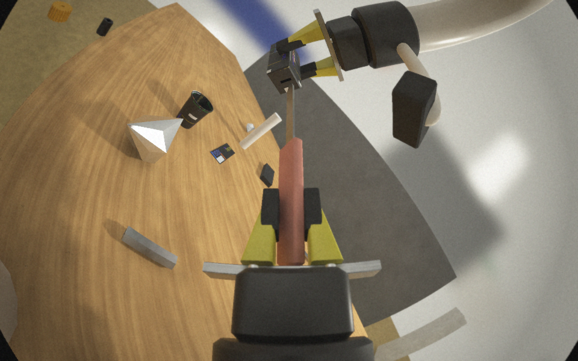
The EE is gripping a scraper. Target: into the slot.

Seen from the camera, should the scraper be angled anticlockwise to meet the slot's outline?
No
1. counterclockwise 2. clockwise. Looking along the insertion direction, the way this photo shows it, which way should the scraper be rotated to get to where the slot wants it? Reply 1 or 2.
2
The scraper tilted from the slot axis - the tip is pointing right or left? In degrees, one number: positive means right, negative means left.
0
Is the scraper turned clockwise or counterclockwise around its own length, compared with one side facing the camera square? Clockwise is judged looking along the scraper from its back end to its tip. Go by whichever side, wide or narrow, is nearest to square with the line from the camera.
Clockwise
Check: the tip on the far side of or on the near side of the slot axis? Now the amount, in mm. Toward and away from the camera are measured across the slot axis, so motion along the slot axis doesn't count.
Near side, 2 mm
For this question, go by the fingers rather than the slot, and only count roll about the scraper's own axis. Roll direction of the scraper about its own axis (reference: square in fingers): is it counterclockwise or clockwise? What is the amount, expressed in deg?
Hard to tell from this view: probably between 44° clockwise and 13° clockwise. A closer look or another angle would help.
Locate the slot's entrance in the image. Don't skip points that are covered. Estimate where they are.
[285, 80]
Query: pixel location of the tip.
[290, 84]
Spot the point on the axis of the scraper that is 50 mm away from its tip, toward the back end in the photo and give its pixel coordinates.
[290, 121]
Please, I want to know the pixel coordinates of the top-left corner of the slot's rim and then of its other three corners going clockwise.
[279, 81], [290, 77], [291, 79], [281, 83]
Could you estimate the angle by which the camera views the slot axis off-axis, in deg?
37°
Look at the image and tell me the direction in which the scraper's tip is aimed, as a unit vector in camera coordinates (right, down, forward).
[0.00, -0.90, 0.43]
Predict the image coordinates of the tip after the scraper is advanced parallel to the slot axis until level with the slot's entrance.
[290, 79]
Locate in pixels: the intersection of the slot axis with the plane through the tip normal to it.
[285, 85]
